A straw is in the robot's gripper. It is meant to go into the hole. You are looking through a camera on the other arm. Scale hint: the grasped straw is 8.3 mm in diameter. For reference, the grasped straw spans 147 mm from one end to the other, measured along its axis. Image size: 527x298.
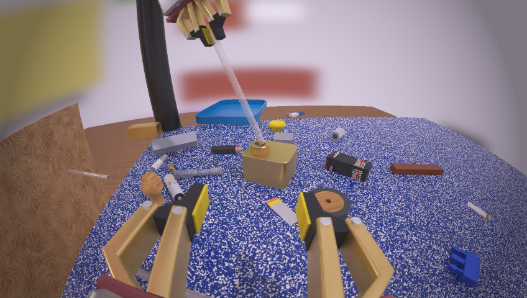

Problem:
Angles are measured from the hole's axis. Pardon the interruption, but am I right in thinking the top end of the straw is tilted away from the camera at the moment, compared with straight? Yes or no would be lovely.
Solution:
Yes
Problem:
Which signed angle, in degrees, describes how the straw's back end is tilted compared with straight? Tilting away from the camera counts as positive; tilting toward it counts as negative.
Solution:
+4°
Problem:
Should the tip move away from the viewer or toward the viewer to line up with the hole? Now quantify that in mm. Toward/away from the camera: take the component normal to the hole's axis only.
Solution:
Unclear from this view: probably between 0 mm and 13 mm away. I'd look again from closer, or from another side.
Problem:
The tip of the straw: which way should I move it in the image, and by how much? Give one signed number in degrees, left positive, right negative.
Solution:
23°
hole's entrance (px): (260, 143)
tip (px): (262, 143)
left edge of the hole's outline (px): (254, 143)
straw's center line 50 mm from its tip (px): (245, 106)
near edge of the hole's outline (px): (260, 145)
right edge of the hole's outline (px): (265, 143)
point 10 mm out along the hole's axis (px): (260, 135)
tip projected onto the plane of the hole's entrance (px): (262, 144)
